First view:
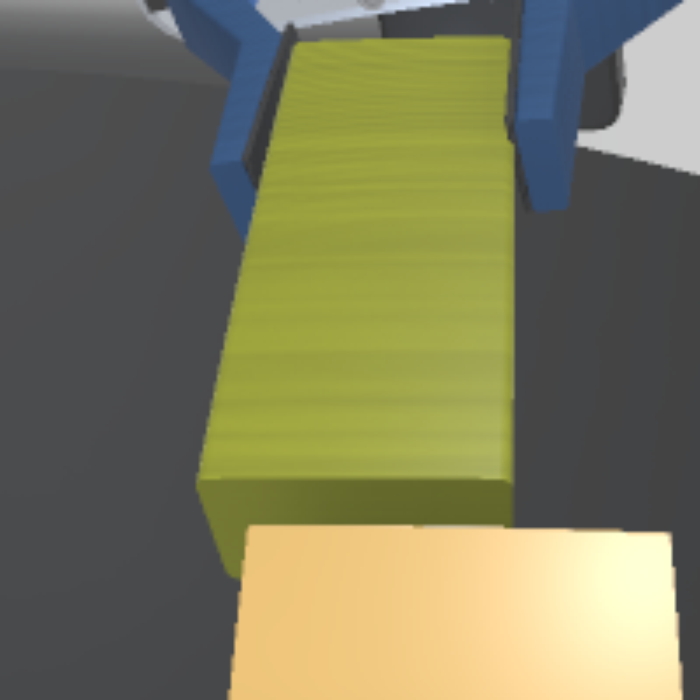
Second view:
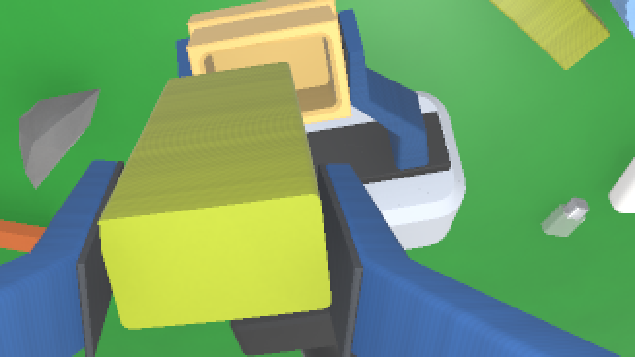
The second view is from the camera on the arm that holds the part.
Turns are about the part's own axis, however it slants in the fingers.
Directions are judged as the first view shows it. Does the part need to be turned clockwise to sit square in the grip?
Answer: No

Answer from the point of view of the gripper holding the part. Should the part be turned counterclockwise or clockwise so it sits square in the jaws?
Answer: Clockwise

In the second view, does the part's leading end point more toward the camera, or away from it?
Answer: Away

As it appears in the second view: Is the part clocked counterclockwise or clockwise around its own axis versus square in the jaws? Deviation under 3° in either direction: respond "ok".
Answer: Counterclockwise
